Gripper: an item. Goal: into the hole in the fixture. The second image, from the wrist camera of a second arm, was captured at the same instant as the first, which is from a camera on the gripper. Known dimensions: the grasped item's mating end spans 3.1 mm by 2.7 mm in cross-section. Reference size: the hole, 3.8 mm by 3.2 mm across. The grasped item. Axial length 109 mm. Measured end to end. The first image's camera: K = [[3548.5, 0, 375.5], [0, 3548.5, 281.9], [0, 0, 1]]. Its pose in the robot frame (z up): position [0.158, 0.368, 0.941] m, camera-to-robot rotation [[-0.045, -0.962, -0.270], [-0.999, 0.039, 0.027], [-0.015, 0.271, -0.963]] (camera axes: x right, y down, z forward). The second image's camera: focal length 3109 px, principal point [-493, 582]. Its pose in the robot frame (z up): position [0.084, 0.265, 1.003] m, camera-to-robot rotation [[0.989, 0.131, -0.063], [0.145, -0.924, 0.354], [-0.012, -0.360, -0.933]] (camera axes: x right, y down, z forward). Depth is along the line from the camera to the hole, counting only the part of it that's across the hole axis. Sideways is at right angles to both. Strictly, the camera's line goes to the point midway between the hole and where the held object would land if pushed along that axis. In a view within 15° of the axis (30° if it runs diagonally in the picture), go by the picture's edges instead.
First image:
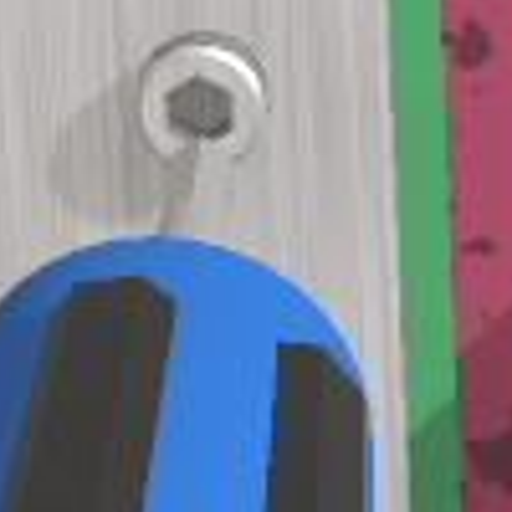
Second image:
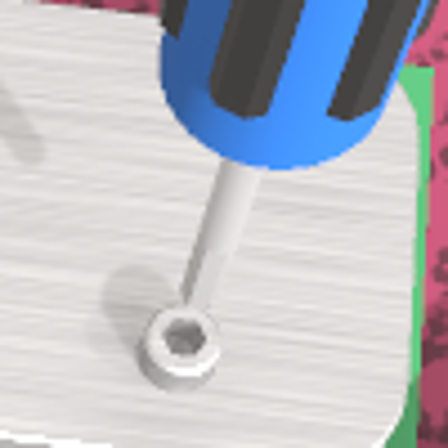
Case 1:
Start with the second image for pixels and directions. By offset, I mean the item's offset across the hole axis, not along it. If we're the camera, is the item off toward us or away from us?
toward us
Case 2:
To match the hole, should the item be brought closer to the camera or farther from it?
Farther
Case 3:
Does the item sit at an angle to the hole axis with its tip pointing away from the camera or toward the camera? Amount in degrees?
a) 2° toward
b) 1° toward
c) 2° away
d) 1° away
c
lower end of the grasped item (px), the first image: [203, 166]
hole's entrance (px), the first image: [199, 111]
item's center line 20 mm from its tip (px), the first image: [180, 307]
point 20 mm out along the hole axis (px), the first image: [169, 216]
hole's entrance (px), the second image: [184, 337]
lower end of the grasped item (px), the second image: [199, 294]
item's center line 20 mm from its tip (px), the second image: [239, 173]
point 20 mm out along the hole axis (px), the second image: [235, 222]
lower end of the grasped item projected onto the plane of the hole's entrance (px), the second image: [177, 344]
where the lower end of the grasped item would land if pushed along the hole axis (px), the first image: [214, 121]
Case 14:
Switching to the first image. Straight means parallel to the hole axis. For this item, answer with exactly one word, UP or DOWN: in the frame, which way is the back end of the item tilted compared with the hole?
DOWN
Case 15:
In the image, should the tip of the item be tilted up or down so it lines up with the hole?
down
